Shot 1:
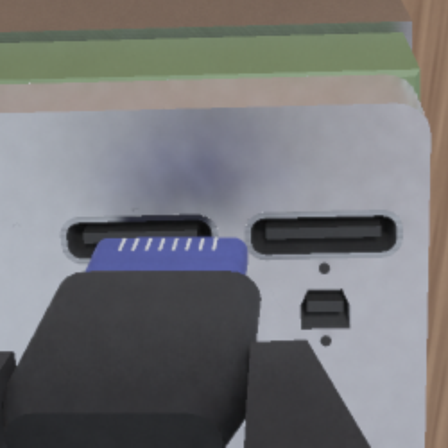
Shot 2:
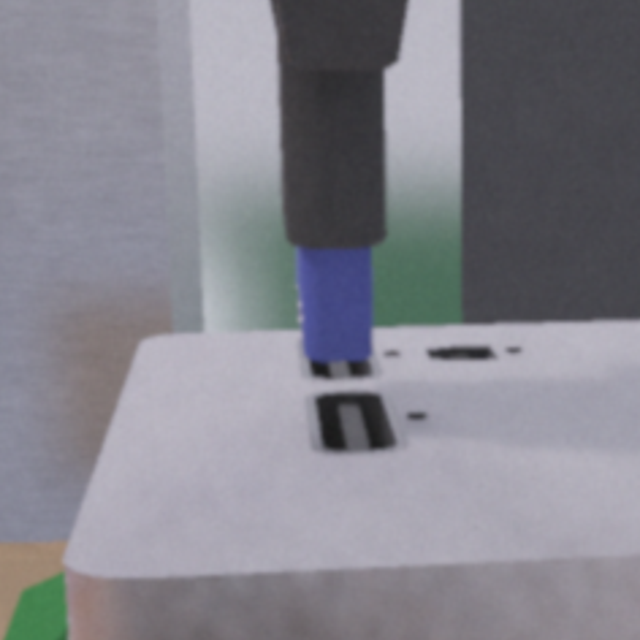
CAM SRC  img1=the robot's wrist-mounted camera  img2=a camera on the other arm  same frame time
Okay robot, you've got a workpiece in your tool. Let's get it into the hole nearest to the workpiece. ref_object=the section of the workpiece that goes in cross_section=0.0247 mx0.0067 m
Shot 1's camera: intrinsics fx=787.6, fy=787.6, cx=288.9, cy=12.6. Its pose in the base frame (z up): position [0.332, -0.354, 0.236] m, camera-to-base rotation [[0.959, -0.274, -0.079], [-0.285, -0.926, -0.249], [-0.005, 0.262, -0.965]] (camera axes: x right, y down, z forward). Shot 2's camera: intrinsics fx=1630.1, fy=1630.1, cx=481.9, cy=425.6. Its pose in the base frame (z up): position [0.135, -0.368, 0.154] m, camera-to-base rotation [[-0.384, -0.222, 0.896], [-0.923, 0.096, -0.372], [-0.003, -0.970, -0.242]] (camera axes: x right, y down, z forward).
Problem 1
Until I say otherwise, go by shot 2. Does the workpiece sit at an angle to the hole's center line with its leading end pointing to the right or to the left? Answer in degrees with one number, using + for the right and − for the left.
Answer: -0.2
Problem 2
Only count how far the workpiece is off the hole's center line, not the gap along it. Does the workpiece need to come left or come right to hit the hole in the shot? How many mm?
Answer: Right, 2 mm
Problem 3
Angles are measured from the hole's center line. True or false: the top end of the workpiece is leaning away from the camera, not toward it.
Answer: False
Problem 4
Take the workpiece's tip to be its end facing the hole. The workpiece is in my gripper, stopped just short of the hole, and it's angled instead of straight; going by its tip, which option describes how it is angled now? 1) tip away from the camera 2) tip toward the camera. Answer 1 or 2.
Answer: 1
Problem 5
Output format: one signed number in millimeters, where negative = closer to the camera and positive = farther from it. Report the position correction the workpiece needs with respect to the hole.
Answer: -7
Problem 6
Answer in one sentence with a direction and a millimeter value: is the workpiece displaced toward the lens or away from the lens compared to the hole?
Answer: It is displaced 7 mm away from the lens.
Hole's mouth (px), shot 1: [139, 239]
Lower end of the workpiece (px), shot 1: [172, 255]
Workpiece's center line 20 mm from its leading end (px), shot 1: [146, 336]
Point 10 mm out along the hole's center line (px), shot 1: [127, 273]
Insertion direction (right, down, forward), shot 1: [0.01, -0.26, 0.97]
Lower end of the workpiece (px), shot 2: [333, 334]
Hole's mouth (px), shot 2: [353, 420]
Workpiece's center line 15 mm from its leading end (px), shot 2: [330, 187]
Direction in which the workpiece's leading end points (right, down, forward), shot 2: [0.00, 0.96, 0.27]
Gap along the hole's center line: 7 mm
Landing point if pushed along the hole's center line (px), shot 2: [335, 404]
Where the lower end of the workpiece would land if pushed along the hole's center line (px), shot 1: [178, 231]
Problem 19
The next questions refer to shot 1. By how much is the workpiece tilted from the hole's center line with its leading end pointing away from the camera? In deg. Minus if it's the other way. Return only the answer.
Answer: -0.6
